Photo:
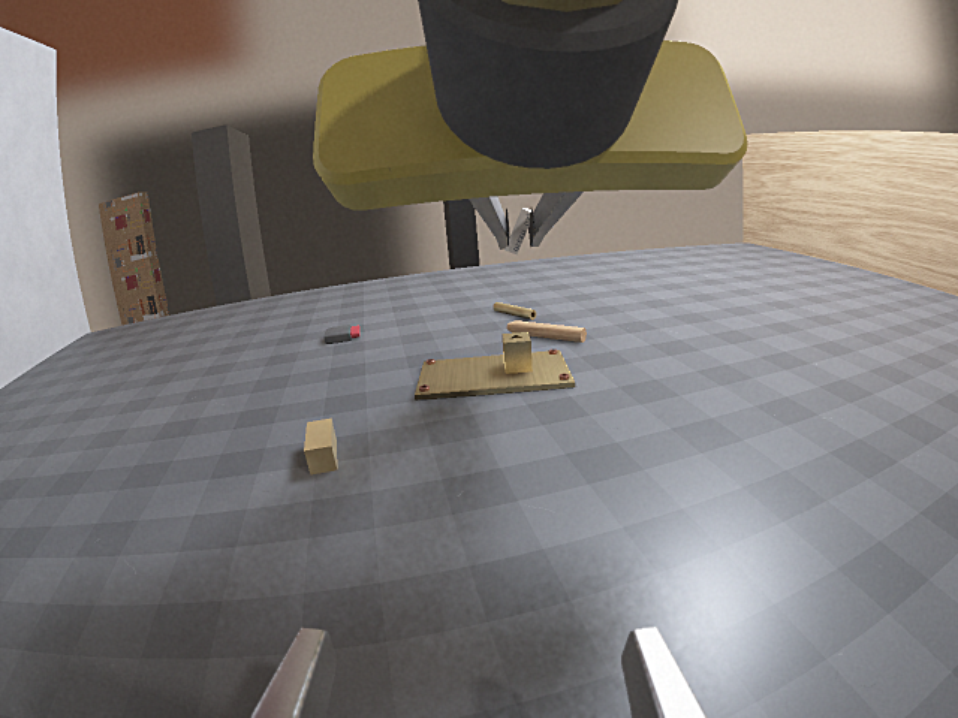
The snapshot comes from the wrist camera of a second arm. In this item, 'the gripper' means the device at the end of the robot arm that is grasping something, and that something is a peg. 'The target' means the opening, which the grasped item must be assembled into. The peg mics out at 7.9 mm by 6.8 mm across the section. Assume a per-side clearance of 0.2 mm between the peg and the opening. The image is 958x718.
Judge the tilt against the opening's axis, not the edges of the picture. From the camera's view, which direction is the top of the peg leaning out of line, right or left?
Right
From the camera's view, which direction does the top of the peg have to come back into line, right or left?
Left
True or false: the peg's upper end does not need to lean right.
true
